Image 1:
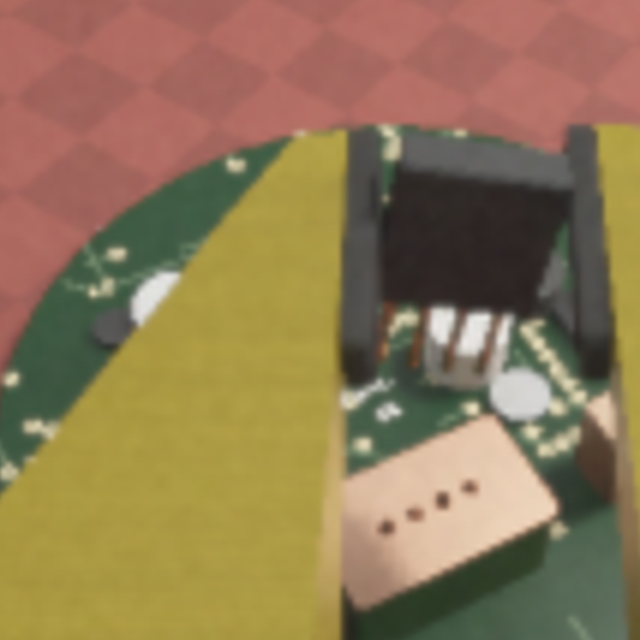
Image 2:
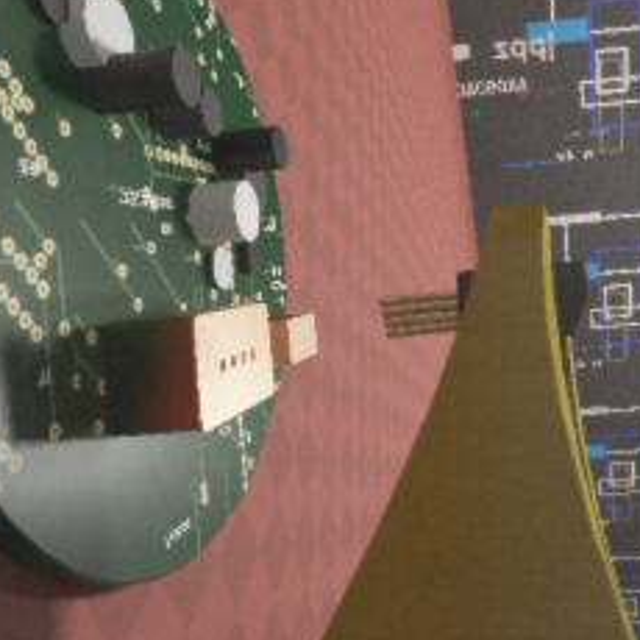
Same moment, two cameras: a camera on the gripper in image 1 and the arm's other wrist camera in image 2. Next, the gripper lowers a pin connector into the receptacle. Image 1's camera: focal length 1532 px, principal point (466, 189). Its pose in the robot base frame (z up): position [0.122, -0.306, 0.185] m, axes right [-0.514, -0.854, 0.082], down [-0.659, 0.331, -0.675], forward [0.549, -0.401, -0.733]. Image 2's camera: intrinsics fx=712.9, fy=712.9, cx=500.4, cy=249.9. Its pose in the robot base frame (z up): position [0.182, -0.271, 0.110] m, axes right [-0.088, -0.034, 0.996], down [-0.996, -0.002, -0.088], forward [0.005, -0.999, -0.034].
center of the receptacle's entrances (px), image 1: (429, 507)
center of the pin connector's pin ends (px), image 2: (383, 319)
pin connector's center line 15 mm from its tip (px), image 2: (525, 305)
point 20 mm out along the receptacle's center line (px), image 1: (447, 358)
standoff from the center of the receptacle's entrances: 15 mm
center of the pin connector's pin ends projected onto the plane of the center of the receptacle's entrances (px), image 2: (238, 331)
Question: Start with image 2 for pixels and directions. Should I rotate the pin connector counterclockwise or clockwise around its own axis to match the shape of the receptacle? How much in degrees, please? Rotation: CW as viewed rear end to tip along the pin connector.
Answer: 30 degrees counterclockwise
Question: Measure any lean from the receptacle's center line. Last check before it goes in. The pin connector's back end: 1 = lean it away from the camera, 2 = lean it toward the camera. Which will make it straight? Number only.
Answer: 2
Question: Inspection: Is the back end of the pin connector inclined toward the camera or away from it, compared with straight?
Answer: The back end is inclined 8° away from the camera.
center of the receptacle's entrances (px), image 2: (238, 359)
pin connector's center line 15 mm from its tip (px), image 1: (470, 222)
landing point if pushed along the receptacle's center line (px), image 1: (416, 477)
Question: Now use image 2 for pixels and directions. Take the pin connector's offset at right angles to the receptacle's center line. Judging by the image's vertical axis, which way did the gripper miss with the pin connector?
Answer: Up
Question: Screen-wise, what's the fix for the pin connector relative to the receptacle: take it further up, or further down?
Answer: Take it further down on the screen.
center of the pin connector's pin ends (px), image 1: (428, 365)
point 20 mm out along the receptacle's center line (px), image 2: (429, 343)
